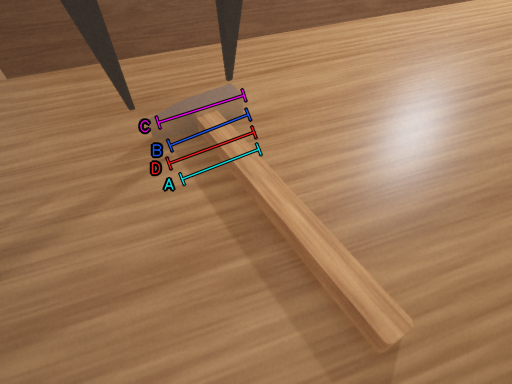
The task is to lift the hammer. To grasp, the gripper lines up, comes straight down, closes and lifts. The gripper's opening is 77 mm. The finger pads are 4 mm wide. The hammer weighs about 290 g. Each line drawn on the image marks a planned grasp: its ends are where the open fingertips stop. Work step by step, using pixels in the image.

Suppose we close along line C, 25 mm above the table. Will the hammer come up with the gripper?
Open fingertips: [158, 122] and [244, 95]
Way in: clear.
Between the pads: nothing. They close 9 mm short of it.
Answer: No
